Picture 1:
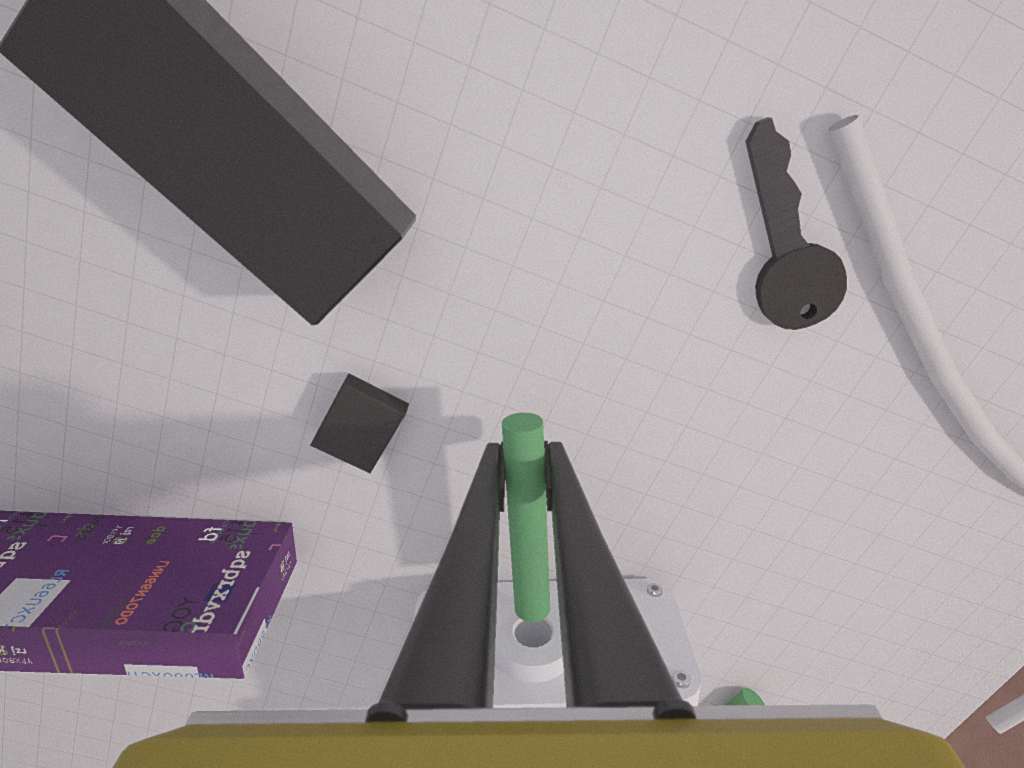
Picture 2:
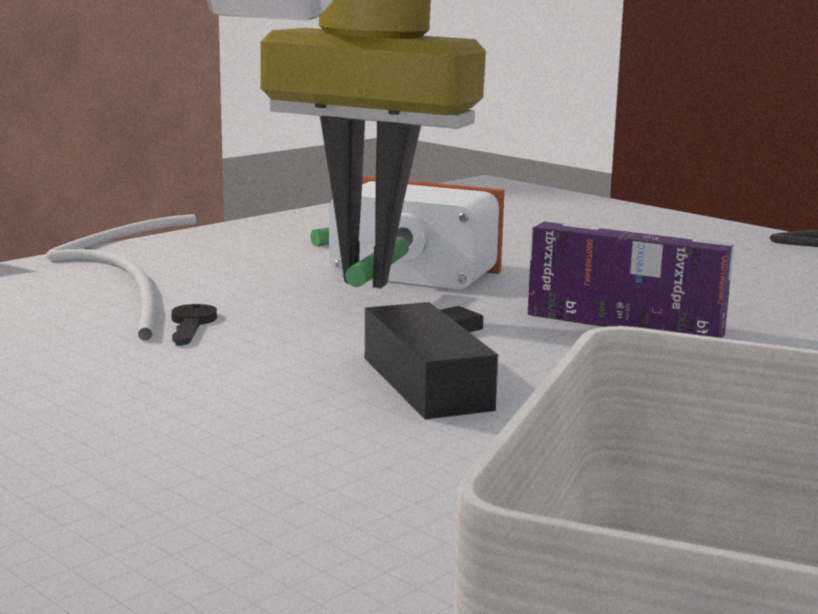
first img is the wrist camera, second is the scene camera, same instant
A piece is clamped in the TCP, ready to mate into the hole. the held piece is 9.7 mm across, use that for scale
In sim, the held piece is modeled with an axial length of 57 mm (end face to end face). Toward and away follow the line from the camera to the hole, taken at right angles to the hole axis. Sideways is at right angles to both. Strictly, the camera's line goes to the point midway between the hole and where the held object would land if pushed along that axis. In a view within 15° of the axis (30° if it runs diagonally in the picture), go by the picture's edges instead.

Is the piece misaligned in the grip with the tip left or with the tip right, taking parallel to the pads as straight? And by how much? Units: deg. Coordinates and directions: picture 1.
2° right
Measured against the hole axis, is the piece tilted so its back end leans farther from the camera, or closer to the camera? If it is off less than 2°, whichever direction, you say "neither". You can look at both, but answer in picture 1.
neither
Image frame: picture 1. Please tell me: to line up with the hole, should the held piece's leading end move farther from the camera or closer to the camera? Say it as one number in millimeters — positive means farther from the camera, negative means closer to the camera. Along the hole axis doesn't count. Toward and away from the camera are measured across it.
-3
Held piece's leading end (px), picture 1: (532, 608)
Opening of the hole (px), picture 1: (533, 630)
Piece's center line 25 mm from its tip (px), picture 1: (528, 534)
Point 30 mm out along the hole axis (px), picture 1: (531, 542)
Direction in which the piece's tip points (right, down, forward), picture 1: [0.06, 0.91, 0.42]
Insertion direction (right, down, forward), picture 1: [0.03, 0.90, 0.43]
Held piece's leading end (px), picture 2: (399, 246)
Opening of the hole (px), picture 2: (403, 237)
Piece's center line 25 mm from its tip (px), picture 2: (381, 259)
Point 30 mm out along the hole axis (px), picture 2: (379, 251)
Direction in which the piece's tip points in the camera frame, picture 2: [0.33, -0.28, 0.90]
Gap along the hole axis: 5 mm
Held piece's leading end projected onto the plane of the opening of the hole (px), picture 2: (403, 244)
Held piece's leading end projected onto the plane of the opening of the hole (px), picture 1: (532, 620)
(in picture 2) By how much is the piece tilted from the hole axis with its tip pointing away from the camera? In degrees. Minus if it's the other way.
1
